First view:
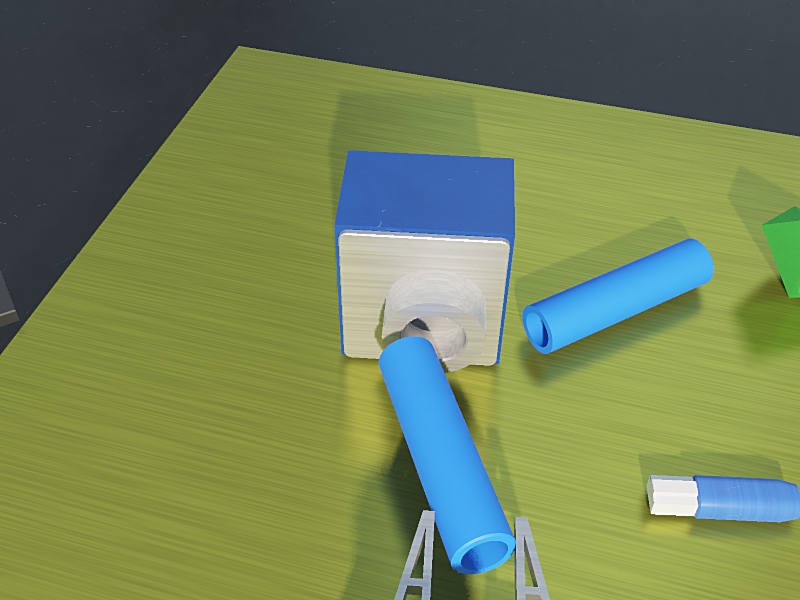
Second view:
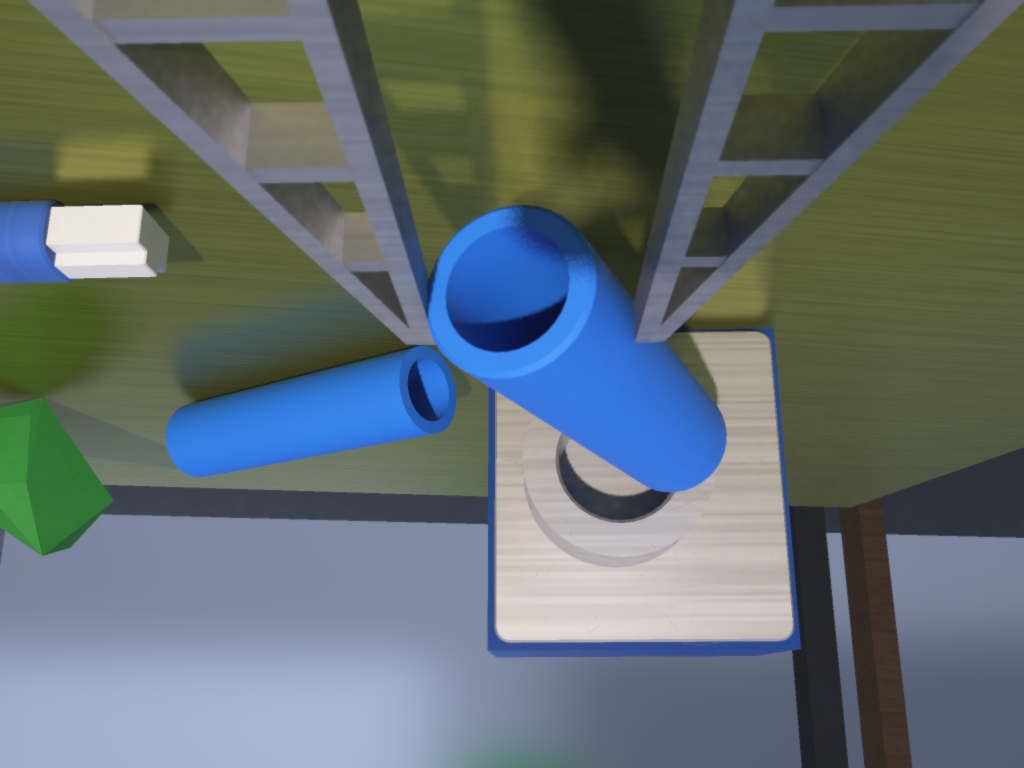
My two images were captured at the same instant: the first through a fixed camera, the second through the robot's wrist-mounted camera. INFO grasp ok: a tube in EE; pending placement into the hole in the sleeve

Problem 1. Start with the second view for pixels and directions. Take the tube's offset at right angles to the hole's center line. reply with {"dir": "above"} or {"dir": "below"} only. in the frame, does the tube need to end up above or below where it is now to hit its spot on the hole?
{"dir": "below"}
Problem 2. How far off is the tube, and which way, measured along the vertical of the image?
2.5 mm toward the top
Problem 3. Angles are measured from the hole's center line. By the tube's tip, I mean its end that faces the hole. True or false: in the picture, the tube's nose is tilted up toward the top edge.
True
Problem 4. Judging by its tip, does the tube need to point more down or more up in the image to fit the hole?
down
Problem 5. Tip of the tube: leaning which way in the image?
Right
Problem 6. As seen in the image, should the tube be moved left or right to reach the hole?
Left
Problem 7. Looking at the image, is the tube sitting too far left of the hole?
No
